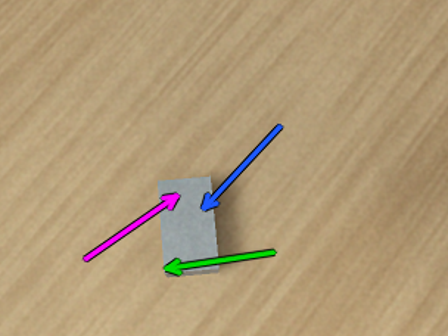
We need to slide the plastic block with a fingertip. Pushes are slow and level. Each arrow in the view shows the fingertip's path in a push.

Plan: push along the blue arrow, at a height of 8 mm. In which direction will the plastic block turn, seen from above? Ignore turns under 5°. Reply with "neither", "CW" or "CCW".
CCW
